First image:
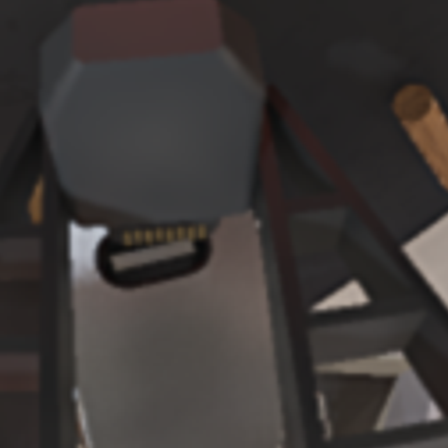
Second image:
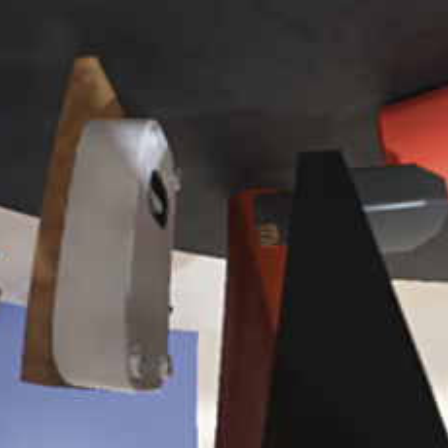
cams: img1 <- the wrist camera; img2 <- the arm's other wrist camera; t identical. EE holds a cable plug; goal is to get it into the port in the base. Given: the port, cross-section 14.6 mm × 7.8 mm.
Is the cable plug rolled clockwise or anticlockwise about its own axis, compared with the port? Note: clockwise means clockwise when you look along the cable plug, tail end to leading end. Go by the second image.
Clockwise

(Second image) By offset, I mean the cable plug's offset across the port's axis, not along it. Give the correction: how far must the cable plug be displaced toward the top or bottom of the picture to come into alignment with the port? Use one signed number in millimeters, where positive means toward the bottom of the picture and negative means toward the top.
-4.1 mm

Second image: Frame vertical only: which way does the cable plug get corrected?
Toward the top

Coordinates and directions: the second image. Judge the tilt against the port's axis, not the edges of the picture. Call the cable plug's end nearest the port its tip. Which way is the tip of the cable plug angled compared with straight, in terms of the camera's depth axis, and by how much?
Away from the camera, 2°

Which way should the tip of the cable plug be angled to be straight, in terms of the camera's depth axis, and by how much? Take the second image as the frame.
Toward the camera, 2°

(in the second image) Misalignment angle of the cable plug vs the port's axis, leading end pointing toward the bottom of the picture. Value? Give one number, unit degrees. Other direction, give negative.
1

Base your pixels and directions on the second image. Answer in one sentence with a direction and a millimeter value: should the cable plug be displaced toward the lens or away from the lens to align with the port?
It should be displaced 1.5 mm away from the lens.

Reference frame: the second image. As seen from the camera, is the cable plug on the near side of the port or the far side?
near
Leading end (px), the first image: (162, 216)
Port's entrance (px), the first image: (153, 251)
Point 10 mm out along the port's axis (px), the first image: (153, 220)
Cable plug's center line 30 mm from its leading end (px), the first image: (150, 71)
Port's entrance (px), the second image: (159, 200)
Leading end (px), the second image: (257, 220)
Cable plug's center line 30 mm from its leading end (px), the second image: (410, 209)
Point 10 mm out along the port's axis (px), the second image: (207, 200)
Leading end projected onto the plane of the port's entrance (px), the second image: (157, 220)
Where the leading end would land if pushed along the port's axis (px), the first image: (161, 279)
